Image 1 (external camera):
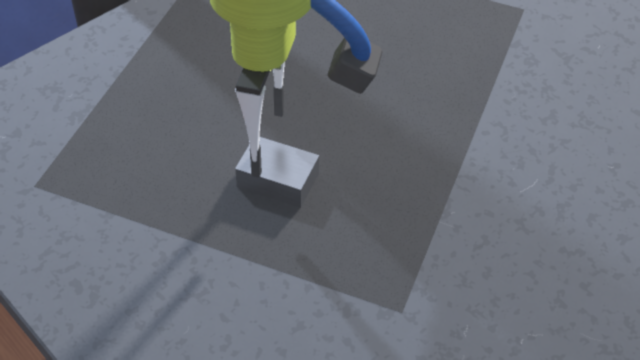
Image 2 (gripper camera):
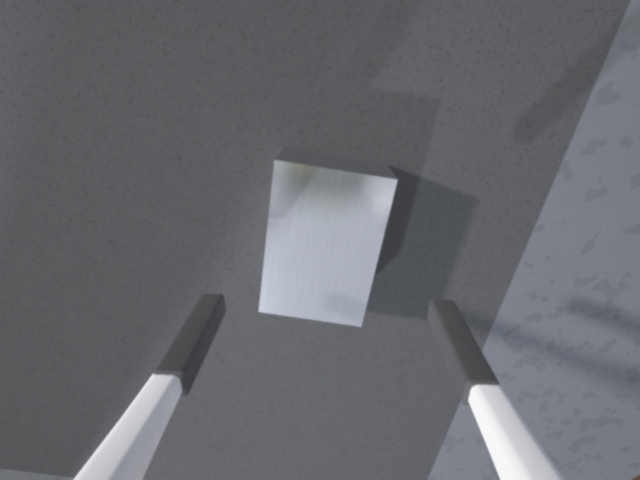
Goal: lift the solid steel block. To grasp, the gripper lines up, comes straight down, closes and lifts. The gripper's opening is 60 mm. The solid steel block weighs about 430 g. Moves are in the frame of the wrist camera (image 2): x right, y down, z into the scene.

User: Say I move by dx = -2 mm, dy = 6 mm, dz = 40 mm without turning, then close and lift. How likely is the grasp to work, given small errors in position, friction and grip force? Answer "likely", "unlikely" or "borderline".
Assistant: borderline

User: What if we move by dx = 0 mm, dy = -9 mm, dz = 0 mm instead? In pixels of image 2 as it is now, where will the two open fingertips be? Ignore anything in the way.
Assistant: (225, 273) and (428, 278)

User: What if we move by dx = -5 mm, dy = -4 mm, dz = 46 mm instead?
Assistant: (241, 275) and (383, 279)

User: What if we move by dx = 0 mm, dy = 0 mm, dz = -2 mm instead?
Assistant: (223, 304) and (430, 310)

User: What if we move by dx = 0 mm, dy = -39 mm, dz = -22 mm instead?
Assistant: (201, 156) and (456, 161)

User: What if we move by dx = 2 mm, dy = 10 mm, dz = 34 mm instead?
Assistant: (254, 314) and (407, 319)

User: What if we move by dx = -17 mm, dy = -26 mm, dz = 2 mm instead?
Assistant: (172, 217) and (370, 221)
